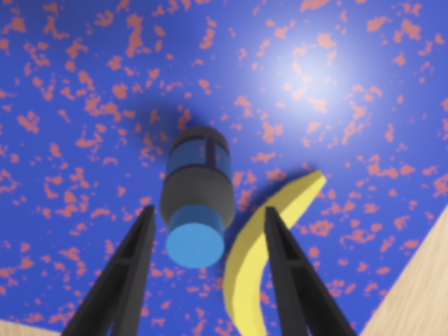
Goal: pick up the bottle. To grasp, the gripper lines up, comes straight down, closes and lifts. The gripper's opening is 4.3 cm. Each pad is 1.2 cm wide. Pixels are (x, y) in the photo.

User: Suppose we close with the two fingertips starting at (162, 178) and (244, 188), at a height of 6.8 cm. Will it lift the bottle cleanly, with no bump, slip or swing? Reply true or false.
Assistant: false
